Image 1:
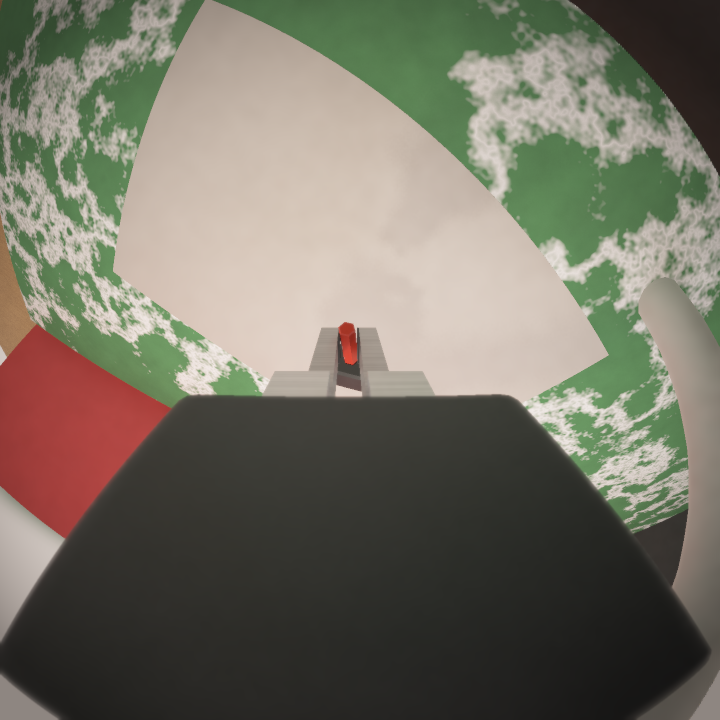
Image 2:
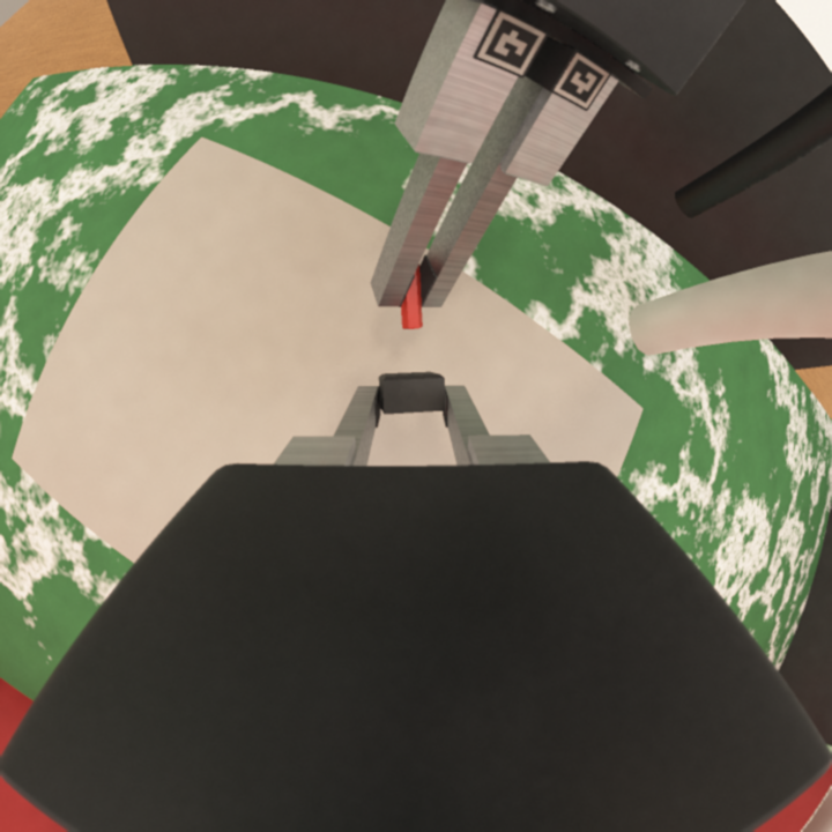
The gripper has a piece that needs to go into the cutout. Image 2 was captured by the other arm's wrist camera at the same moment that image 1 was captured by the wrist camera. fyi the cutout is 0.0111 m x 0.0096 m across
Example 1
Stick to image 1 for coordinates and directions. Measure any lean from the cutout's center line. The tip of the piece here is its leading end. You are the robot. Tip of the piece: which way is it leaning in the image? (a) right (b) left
a
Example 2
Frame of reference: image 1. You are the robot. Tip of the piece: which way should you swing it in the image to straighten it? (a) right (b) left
b
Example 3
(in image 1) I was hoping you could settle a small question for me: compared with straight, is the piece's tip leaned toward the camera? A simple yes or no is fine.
No
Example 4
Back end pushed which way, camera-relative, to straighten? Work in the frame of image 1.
Away from the camera.
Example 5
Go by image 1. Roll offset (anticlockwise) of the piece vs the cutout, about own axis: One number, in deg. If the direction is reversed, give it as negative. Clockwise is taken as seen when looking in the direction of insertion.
0
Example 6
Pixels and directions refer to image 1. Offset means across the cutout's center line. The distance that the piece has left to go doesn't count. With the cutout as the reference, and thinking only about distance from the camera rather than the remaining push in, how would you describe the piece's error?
Closer to the camera than the target
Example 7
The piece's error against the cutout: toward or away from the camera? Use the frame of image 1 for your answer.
Toward
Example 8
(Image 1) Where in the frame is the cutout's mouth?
[351, 358]
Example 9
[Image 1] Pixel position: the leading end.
[351, 358]
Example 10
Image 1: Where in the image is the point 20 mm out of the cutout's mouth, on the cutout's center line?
[351, 341]
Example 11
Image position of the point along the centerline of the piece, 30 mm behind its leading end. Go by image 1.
[347, 332]
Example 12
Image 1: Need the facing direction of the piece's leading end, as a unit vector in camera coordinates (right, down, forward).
[0.04, 0.45, 0.89]
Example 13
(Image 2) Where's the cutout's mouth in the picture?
[402, 373]
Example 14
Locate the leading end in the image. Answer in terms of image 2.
[412, 328]
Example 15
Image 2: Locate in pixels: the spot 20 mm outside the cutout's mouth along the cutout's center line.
[401, 333]
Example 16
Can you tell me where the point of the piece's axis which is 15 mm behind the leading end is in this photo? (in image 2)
[410, 295]
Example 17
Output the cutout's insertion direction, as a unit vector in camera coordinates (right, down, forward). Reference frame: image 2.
[0.03, 0.98, 0.17]
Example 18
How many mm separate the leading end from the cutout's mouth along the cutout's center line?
21.4 mm
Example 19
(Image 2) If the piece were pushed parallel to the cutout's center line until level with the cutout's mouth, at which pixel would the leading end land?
[414, 375]
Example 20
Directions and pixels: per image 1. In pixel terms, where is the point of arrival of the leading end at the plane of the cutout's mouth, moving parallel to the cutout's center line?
[350, 376]
